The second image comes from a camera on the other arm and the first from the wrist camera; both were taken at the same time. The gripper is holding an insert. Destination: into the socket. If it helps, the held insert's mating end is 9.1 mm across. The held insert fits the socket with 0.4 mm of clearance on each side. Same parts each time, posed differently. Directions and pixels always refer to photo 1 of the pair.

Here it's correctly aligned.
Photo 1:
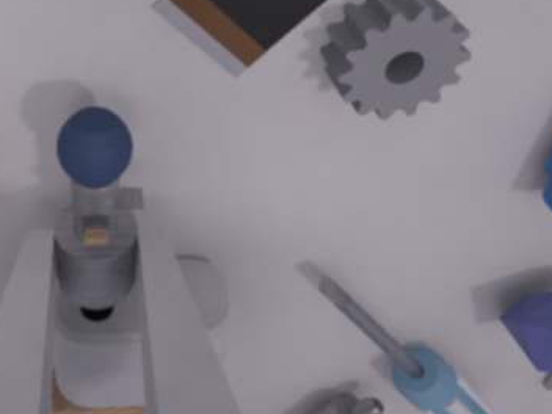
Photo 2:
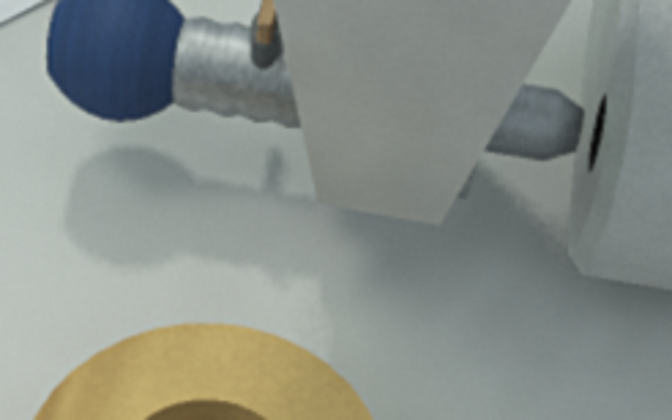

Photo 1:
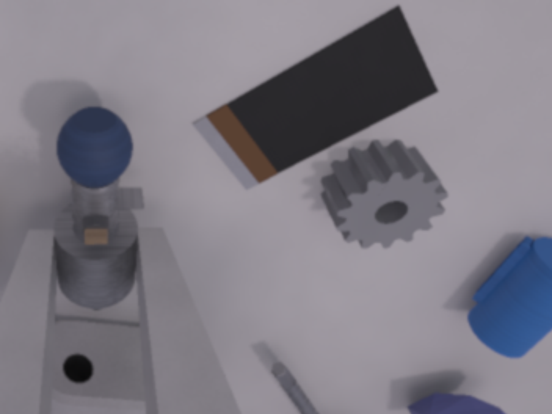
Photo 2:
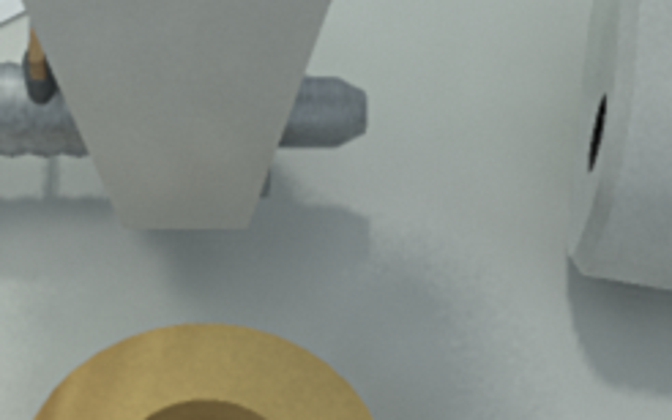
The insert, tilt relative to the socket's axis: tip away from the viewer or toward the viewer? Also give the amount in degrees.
away, 4 degrees
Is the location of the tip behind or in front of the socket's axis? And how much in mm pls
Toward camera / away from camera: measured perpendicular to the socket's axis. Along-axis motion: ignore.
behind, 3.5 mm
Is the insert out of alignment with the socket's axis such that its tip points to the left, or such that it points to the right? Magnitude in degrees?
right, 12 degrees
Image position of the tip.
(97, 302)
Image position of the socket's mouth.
(78, 368)
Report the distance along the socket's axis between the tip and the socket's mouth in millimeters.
29.0 mm

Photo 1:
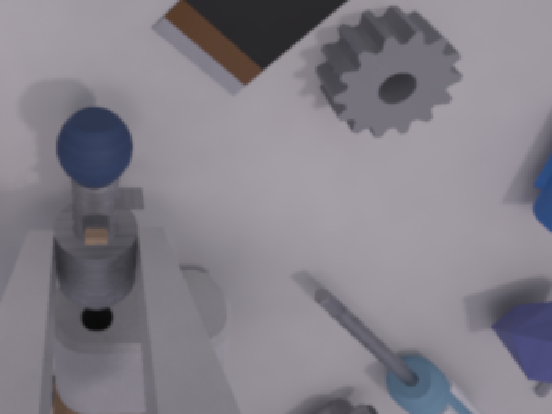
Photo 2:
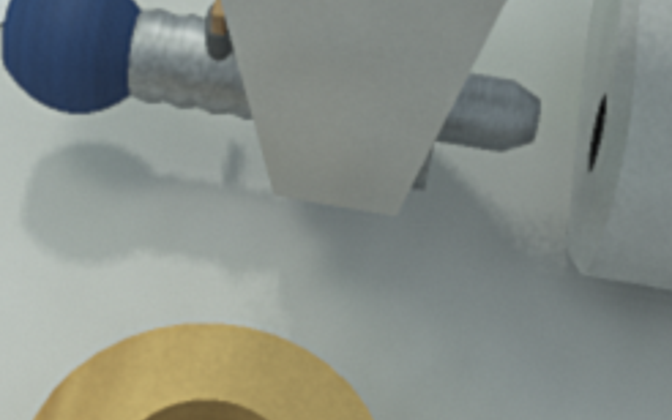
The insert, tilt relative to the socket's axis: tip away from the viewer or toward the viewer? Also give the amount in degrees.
0 degrees
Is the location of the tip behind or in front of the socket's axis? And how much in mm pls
in front, 0.3 mm
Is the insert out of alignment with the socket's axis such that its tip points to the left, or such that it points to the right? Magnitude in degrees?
0 degrees
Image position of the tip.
(97, 302)
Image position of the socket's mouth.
(97, 317)
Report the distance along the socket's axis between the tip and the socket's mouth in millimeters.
7.7 mm

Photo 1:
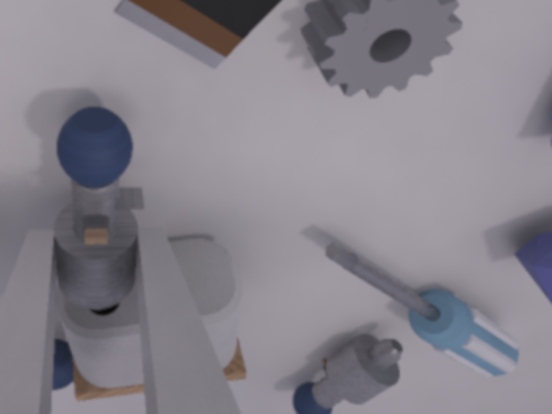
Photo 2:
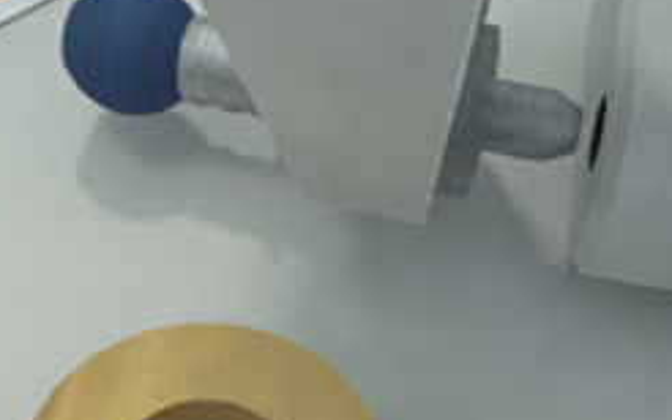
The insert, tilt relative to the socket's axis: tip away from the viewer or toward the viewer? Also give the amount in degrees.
toward, 6 degrees
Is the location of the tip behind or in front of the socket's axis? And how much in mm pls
in front, 1.6 mm
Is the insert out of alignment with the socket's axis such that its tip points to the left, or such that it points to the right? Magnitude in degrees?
left, 8 degrees
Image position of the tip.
(97, 302)
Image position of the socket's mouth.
(103, 300)
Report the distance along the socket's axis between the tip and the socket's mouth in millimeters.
2.6 mm

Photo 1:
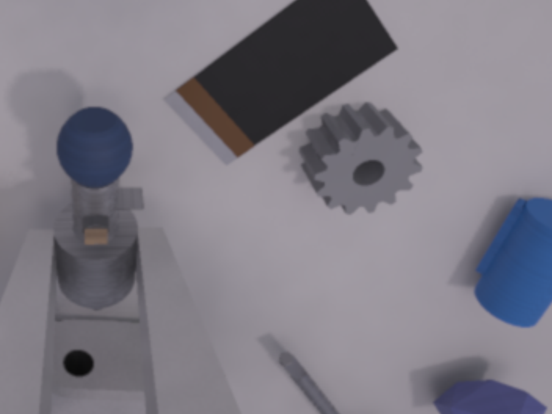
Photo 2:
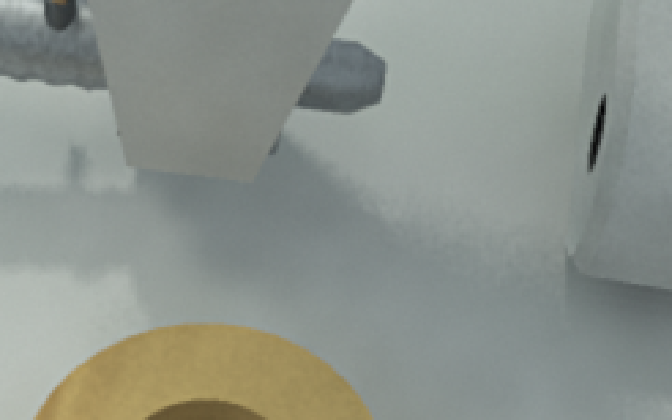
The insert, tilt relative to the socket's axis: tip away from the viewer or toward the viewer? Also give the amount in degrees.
away, 7 degrees
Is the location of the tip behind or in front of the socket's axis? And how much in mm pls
behind, 0.5 mm
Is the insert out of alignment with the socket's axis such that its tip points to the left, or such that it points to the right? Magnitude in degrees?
right, 7 degrees
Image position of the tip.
(97, 302)
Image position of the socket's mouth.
(78, 362)
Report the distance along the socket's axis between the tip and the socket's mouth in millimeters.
27.6 mm
